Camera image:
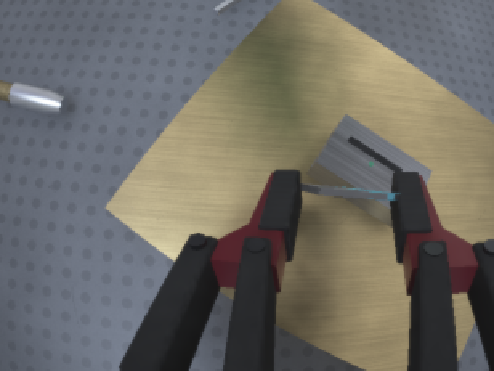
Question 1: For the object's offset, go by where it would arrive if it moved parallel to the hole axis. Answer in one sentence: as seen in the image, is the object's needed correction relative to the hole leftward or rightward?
Its needed correction is rightward.
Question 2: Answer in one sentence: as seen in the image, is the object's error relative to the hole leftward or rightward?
Its error is leftward.
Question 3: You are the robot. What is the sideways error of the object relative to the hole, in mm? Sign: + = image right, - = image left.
-20.8 mm
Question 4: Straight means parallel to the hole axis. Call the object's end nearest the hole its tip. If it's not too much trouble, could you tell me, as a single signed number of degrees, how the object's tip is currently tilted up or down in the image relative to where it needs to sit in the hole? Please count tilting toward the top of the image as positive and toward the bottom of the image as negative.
+17°
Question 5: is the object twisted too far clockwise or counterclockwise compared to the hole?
counterclockwise
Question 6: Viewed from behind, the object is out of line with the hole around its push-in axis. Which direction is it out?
Counterclockwise
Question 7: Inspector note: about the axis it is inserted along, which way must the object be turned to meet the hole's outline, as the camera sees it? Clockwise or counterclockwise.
clockwise
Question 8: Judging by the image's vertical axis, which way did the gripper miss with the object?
Down
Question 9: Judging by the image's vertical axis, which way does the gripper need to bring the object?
Up
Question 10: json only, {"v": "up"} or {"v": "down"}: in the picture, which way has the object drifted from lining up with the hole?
{"v": "down"}
